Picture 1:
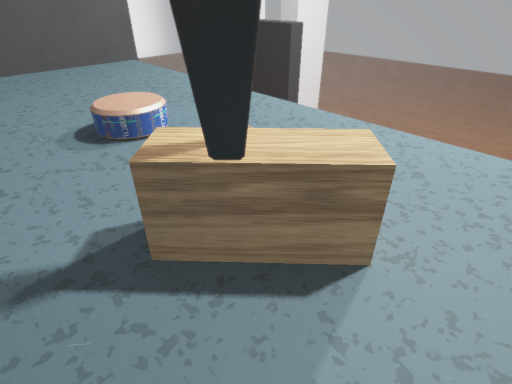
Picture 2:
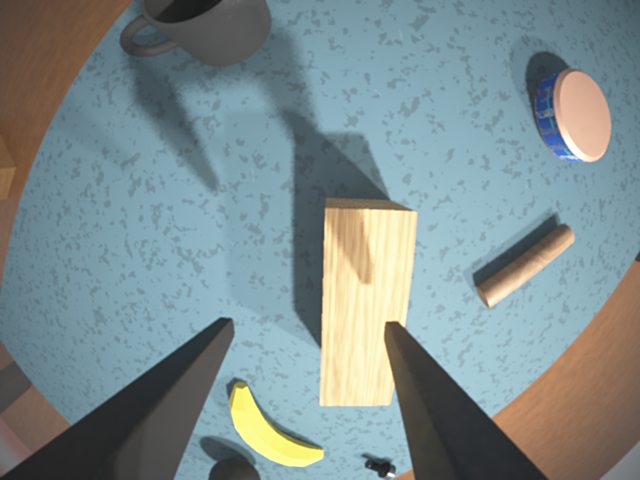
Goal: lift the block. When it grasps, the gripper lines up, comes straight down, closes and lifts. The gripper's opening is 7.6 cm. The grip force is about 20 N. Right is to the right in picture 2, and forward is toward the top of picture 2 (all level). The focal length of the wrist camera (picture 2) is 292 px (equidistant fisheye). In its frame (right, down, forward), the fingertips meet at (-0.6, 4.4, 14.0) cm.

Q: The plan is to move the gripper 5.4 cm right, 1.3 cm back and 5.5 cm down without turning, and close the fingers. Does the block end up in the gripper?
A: No.

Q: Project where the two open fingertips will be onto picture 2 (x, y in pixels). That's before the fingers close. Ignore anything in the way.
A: (337, 306) and (442, 303)
